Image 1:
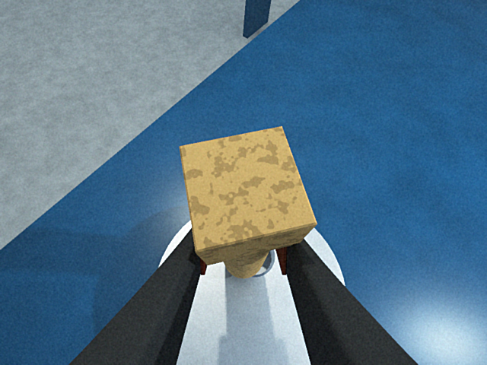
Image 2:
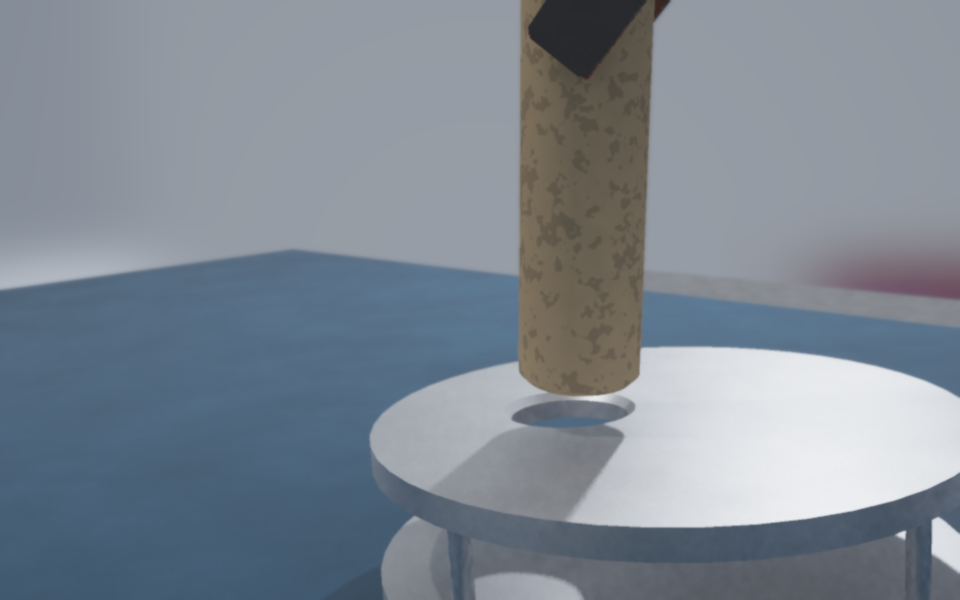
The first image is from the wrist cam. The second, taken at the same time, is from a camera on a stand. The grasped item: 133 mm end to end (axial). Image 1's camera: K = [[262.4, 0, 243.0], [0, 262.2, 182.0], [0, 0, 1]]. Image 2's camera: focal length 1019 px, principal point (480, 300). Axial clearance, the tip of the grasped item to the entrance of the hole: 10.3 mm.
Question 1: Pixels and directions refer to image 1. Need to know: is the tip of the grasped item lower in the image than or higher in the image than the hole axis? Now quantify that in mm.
lower, 5.0 mm

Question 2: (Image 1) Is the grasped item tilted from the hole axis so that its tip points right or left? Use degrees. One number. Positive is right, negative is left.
5

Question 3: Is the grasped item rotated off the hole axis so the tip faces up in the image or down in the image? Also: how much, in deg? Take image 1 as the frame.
up, 5°

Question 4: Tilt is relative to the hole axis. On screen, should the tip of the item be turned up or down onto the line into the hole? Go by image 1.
down

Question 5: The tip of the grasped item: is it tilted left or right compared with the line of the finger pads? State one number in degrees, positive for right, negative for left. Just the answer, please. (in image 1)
0

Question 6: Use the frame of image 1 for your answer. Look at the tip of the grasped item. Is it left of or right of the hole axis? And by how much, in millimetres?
left, 9.1 mm

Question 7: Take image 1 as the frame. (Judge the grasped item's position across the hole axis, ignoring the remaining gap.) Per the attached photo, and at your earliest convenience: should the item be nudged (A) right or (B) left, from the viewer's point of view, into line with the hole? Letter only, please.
A
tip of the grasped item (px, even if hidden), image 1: (243, 257)
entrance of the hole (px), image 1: (253, 254)
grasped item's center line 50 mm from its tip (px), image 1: (243, 244)
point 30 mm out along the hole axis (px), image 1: (259, 243)
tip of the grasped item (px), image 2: (578, 377)
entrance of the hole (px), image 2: (568, 408)
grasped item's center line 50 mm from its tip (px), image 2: (583, 170)
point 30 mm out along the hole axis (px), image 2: (563, 290)
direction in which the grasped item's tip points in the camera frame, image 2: [0.01, 0.96, 0.27]
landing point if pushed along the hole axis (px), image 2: (580, 419)
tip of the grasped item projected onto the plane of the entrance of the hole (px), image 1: (242, 261)
